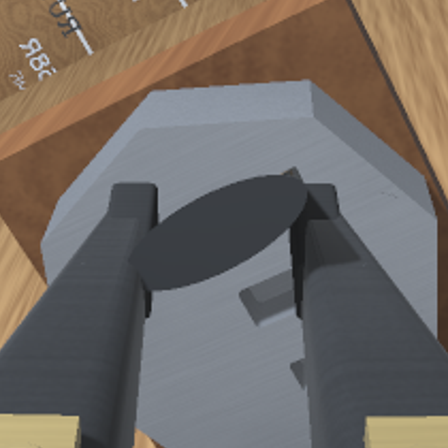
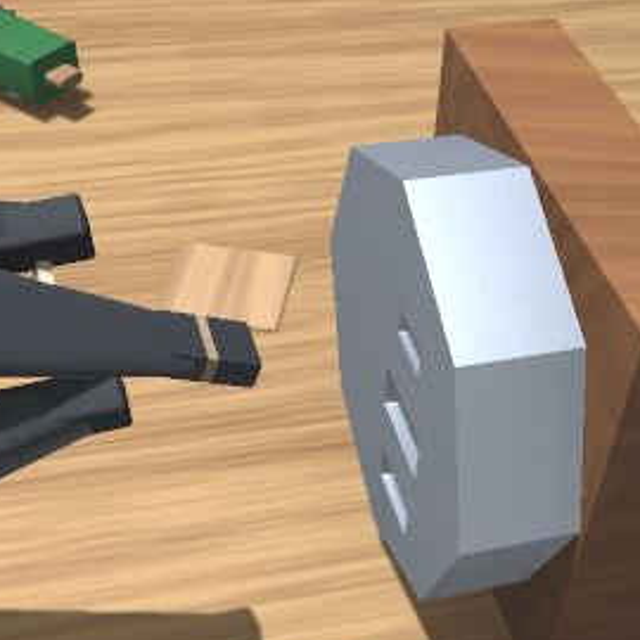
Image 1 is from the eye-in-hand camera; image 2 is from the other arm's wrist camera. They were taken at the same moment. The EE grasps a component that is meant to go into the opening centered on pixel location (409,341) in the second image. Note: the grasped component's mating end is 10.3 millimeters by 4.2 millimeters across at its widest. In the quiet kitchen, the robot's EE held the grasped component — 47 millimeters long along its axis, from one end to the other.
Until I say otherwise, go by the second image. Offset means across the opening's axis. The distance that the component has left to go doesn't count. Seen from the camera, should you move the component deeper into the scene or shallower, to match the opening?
Deeper
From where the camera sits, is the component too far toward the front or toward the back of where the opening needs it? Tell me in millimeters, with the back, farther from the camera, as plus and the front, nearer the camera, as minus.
-18.7 mm
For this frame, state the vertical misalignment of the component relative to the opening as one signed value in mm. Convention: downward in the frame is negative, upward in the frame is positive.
+1.5 mm
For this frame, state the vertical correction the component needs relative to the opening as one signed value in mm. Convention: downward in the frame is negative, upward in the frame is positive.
-1.5 mm
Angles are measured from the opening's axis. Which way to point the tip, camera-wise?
Toward the camera.
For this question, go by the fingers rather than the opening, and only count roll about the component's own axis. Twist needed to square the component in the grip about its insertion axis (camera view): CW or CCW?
CW
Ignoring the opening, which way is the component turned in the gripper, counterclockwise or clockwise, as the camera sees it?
It's turned counterclockwise in the gripper.
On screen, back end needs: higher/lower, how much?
Lower, 15°
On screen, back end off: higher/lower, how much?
Higher, 15°
